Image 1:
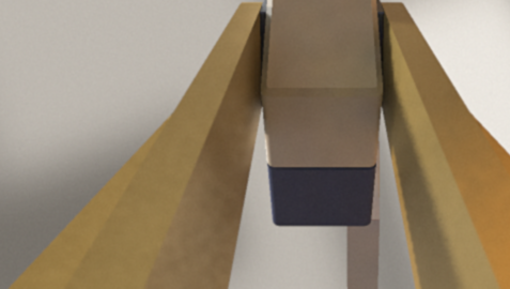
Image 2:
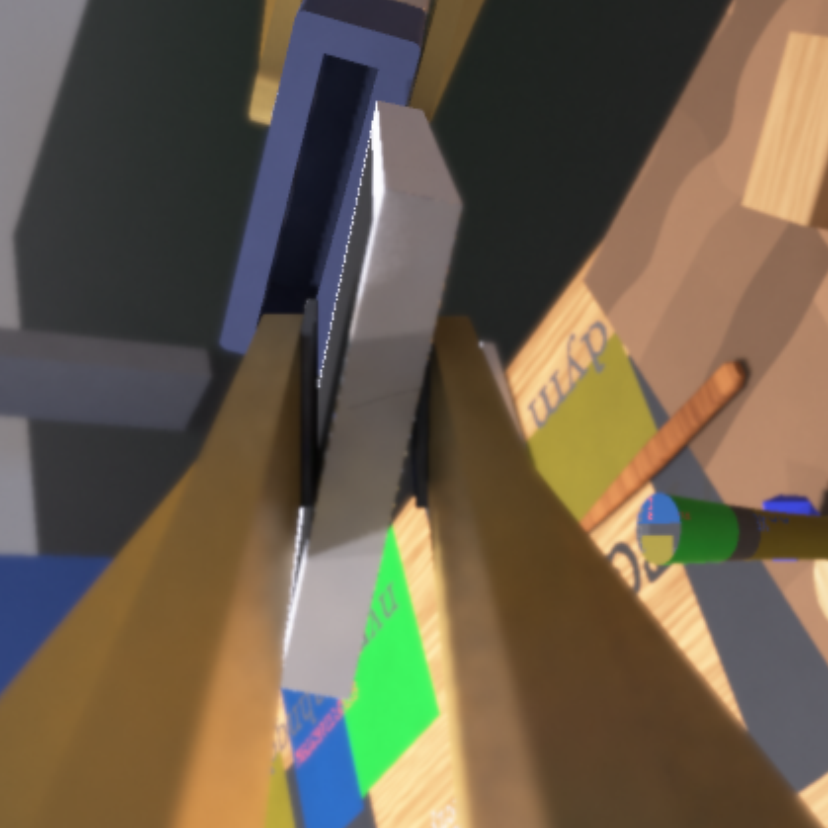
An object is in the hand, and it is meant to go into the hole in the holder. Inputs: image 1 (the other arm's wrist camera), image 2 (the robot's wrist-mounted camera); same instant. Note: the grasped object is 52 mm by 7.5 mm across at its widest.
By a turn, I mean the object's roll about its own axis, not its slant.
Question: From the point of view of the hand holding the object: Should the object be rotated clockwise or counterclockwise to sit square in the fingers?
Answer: counterclockwise
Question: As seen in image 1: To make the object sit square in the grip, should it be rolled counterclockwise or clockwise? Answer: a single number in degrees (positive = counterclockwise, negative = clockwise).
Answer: -11
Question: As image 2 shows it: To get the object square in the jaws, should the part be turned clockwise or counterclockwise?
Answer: counterclockwise
